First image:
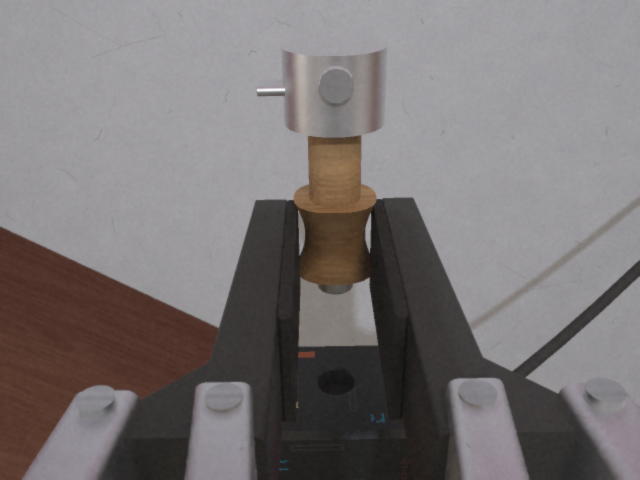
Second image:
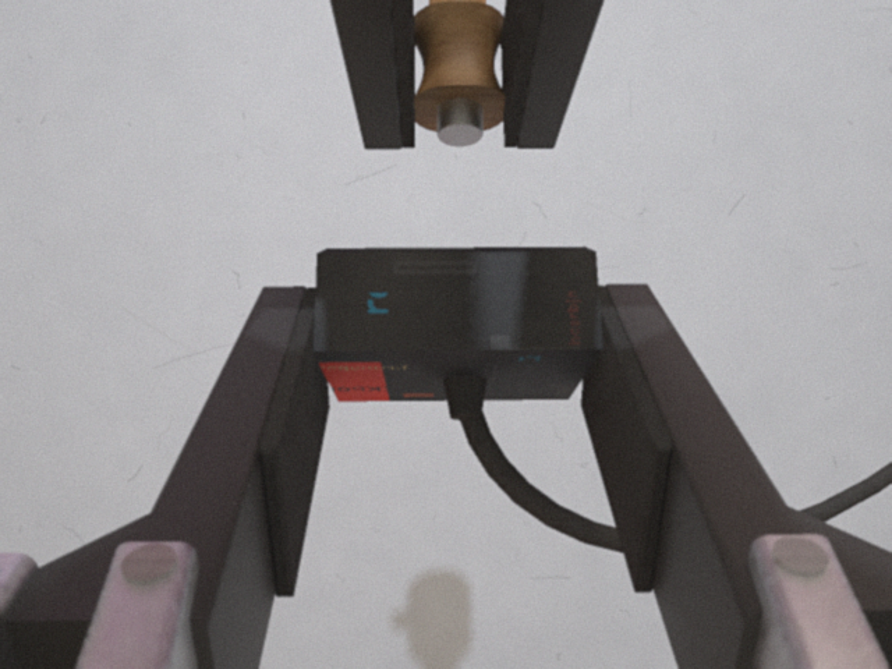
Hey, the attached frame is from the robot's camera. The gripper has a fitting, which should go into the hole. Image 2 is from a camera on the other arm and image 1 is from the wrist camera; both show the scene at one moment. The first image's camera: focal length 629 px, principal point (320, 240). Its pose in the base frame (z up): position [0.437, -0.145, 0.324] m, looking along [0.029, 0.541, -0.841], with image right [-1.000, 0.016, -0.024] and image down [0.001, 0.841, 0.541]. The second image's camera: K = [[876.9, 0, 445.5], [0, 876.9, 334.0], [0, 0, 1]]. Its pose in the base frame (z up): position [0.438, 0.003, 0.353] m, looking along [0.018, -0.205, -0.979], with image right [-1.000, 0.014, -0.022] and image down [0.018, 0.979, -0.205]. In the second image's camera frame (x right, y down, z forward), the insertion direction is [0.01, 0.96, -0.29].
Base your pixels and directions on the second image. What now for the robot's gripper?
It's lined up and straight, so push it straight in.
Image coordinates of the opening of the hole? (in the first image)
(336, 380)
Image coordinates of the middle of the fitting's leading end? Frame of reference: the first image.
(335, 285)
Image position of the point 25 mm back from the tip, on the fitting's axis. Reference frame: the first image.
(334, 180)
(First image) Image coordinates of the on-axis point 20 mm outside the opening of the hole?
(335, 312)
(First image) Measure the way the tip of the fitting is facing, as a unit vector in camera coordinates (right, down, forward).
[0.02, 0.88, 0.47]
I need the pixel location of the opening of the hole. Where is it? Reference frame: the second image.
(463, 285)
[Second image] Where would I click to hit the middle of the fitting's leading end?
(460, 135)
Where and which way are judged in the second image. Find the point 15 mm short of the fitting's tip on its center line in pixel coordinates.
(458, 60)
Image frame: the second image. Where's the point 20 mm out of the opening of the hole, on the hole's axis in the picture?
(461, 174)
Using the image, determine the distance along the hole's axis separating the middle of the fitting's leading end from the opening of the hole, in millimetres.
27
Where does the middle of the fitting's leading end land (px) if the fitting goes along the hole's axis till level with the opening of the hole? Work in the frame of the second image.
(462, 285)
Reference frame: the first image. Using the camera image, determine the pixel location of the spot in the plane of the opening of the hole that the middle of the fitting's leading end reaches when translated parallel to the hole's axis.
(335, 381)
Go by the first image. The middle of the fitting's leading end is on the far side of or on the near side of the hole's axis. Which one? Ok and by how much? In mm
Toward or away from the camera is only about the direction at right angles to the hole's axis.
0 mm
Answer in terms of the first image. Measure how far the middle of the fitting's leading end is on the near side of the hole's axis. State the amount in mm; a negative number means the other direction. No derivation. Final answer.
0
